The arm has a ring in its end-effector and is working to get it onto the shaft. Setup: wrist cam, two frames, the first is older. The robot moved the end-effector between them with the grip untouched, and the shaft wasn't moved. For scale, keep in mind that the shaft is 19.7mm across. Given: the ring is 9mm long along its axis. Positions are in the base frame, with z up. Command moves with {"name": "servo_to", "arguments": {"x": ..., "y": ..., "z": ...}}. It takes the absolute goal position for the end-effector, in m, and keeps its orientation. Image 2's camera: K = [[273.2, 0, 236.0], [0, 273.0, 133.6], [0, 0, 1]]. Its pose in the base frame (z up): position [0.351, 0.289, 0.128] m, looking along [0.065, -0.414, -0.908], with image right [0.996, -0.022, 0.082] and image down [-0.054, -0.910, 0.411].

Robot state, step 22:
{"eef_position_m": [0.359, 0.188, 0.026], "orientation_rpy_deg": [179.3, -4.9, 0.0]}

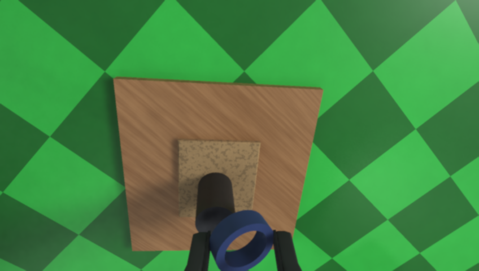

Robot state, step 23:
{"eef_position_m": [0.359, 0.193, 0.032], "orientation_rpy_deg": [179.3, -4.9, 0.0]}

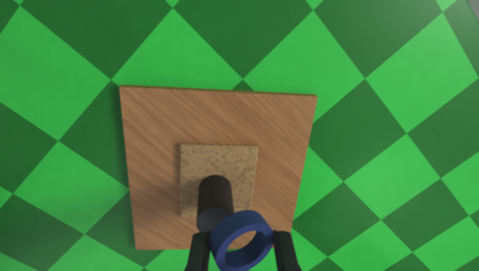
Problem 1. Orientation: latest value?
[179.3, -4.9, 0.0]

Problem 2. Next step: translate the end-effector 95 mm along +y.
{"name": "servo_to", "arguments": {"x": 0.359, "y": 0.288, "z": 0.032}}
